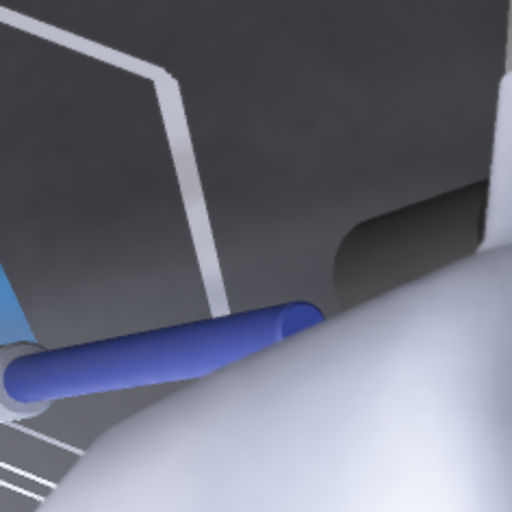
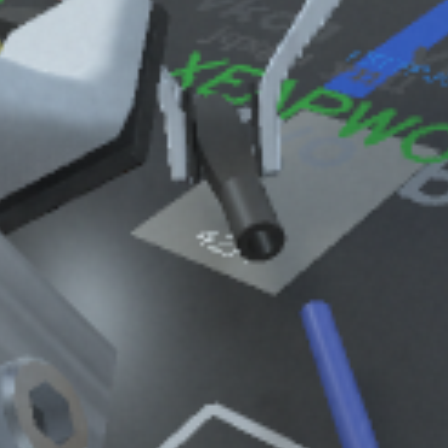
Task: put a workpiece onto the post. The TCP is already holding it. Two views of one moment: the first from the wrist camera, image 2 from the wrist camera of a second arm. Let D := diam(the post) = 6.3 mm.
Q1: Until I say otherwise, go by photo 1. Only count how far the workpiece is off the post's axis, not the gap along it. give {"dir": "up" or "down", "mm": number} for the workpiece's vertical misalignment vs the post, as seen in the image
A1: {"dir": "up", "mm": 3.3}
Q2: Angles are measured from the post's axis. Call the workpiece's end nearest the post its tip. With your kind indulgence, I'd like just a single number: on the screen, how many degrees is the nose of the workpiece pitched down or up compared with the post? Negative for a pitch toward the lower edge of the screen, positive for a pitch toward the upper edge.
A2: -3°
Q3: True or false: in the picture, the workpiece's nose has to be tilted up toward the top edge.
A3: True
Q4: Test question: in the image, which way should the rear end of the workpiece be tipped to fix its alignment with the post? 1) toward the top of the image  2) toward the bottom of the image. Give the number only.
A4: 2
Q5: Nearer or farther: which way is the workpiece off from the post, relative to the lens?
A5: Nearer
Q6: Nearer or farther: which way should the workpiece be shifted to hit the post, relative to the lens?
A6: Farther
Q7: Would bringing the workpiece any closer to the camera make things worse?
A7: Yes
